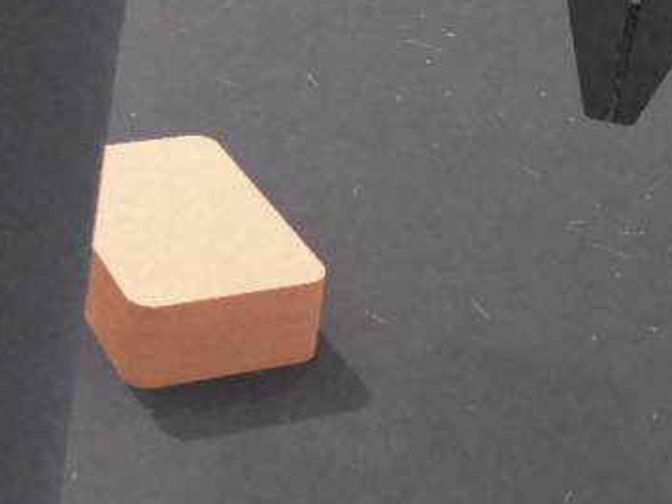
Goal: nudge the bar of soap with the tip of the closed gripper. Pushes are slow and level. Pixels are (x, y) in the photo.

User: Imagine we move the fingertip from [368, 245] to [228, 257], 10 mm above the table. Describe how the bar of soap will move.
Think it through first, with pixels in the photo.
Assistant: In the photo, it goes mostly left.
The center of mass is at [172, 252]. Projected to the push's height, it's at [171, 260].
The push's line passes through the center of mass.
Pushing left, through the center of mass, slides it with almost no turn.
Answer: It slides along with almost no turn.
